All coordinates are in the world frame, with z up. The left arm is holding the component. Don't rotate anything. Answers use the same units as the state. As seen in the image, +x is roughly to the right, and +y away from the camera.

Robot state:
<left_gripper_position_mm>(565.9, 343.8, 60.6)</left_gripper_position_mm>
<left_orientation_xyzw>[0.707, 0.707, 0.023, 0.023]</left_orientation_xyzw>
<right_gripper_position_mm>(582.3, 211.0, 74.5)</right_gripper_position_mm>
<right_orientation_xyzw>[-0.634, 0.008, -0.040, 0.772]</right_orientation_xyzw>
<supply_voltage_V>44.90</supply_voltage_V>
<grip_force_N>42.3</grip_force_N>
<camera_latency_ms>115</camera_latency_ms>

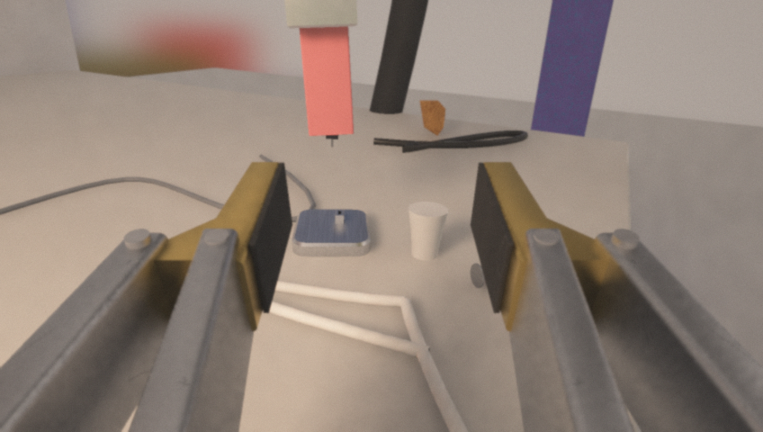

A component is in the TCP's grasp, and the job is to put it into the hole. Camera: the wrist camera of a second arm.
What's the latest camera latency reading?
115 ms

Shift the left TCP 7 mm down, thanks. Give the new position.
(565.9, 343.8, 53.6)
